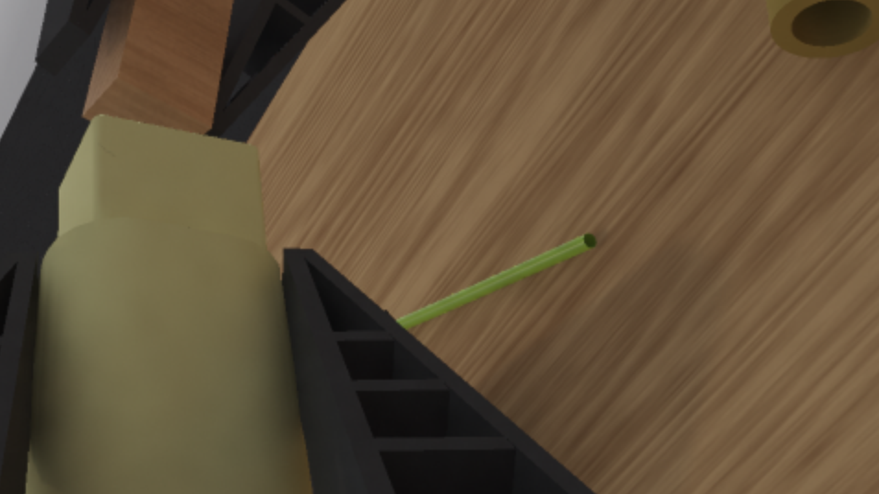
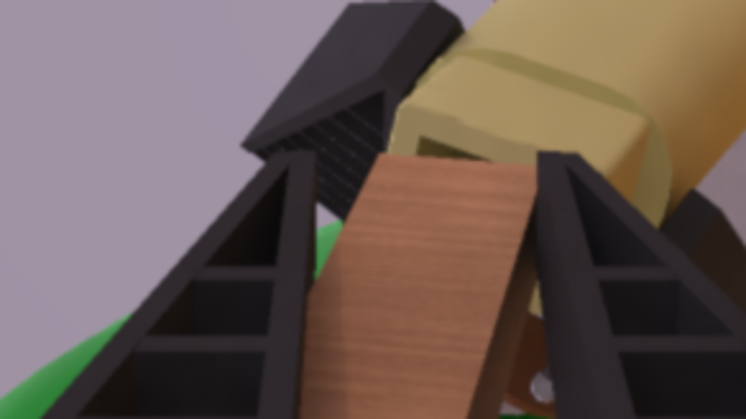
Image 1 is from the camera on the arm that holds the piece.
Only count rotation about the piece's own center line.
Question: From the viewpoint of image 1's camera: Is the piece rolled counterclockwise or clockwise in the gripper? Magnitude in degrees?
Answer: clockwise, 18°

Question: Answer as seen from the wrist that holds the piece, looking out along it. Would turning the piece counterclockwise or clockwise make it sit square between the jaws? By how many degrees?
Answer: counterclockwise, 18°

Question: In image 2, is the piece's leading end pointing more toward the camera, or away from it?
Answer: toward

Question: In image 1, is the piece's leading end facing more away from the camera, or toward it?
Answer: away

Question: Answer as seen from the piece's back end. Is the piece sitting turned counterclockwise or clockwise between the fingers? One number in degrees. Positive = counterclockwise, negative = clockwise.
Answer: -18

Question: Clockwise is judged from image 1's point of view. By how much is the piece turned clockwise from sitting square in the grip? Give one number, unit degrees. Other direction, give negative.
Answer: 18
